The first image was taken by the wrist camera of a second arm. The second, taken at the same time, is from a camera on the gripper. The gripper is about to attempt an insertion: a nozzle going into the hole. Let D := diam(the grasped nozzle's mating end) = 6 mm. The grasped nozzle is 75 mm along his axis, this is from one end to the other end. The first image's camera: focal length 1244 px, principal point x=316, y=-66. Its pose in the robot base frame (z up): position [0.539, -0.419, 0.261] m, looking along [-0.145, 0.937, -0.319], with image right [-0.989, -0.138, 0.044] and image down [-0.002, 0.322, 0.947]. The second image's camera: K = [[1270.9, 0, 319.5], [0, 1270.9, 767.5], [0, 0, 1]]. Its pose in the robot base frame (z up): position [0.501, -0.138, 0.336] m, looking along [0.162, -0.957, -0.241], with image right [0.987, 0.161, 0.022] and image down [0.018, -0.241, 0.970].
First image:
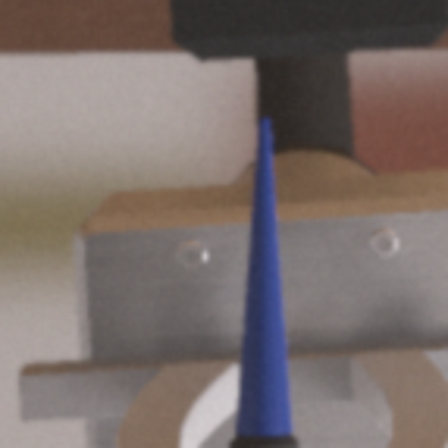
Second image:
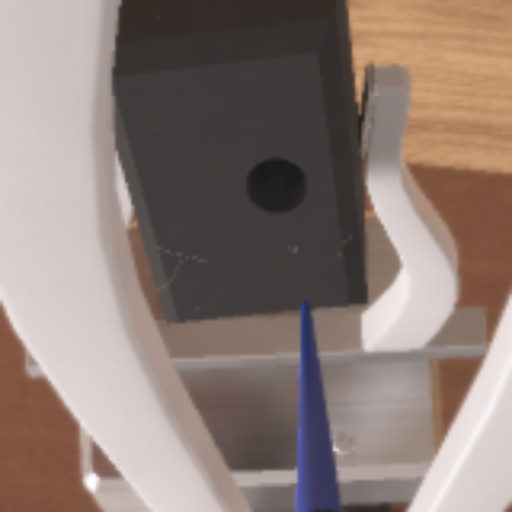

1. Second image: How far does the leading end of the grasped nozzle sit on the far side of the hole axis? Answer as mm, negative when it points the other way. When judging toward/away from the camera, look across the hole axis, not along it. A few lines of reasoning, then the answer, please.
The second image: tip at x=306, y=303, hole at x=276, y=186
The first image: tip at x=263, y=119, hole at x=294, y=52
Let g be the gap along the axis, d the offset away from the second image's camera, and s the offset to the right in the second image
s ≈ 3.9 mm
In the second image it looks 13.9 mm out along the axis: 0.6 g + 0.8 d - 0.01 s = 13.9
In the first image it looks 7.1 mm out along the axis: 1.0 g + 0.02 d = 7.1
Solving: g = 6.9 mm, d = 12.3 mm
=> 12.3

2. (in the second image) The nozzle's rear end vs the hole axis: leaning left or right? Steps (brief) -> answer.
Tip at x=306, y=303
20 mm back along its center line: x=314, y=435
If it were straight, that would be at x=306, y=417
The difference has a component of 9.2 px right
At about 7.97 px/mm, that's 9.2 / 7.97 = 1.2 mm
Its rear end leans asin(1.2 / 20) = 3° that way, so its tip points left
=> right

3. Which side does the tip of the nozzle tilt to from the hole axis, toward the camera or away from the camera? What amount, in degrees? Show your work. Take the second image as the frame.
If it were straight, the nozzle would be seen about 42° from end-on
It's seen about 52° from end-on
Its rear end leans 52 - 42 = 10° away from the camera, so its tip points toward the camera
=> toward, 10°

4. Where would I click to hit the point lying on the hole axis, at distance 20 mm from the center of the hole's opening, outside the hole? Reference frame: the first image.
x=305, y=220

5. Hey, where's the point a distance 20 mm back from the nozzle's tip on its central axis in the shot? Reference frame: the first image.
x=263, y=308

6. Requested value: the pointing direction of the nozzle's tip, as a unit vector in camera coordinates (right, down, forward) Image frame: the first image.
[-0.01, -0.97, 0.25]

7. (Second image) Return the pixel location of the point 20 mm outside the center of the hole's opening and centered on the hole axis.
x=274, y=298

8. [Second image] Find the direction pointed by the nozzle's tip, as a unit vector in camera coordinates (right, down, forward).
[-0.06, -0.95, 0.31]

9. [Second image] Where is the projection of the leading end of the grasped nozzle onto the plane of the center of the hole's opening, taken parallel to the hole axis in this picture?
x=306, y=268

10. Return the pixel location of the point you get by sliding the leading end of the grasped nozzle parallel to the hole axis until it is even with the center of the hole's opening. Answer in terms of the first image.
x=259, y=57
